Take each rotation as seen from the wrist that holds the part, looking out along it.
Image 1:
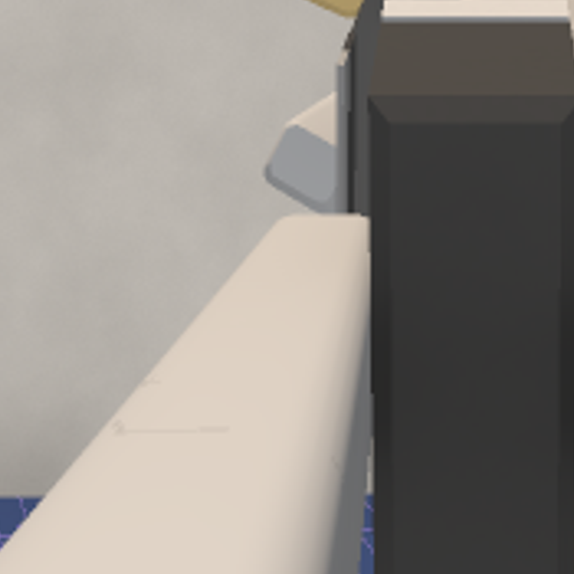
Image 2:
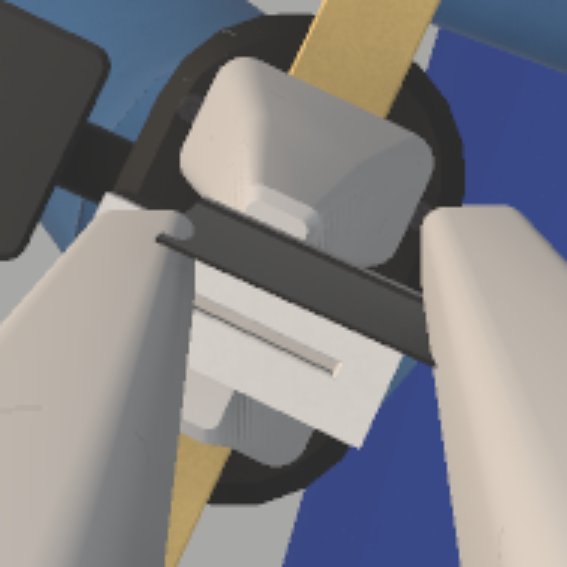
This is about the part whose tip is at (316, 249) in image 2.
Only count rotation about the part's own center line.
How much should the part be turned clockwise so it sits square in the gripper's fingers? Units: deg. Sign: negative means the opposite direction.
-25
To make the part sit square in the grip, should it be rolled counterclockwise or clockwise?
Counterclockwise
